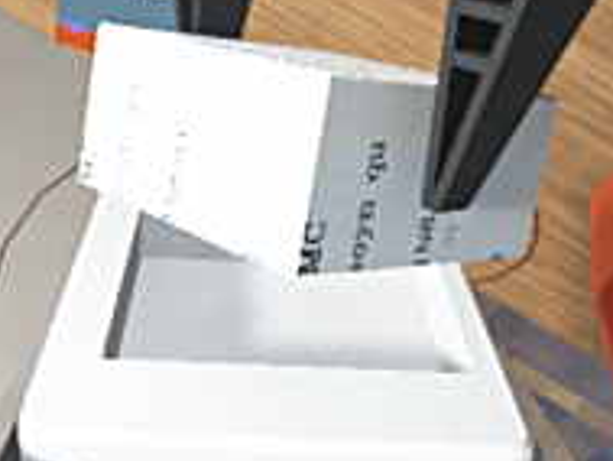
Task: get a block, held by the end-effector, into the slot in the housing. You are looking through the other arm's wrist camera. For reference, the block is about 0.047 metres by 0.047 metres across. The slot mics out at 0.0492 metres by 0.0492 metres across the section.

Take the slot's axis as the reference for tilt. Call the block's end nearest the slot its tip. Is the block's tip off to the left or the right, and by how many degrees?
The left, 6°
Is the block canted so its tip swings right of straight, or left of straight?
Left
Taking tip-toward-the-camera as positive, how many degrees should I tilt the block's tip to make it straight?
-13 degrees
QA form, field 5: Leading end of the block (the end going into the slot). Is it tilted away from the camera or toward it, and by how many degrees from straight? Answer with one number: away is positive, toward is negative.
-13°
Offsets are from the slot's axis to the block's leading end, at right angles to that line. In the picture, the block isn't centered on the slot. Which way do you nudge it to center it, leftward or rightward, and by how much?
Leftward, 1.9 mm
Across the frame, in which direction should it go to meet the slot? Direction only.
left
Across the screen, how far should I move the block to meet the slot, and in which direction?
1.9 mm to the left
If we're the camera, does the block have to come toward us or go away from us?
away from us
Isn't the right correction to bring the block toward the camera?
No
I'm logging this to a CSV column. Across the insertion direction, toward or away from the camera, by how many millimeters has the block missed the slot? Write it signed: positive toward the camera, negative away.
2.3
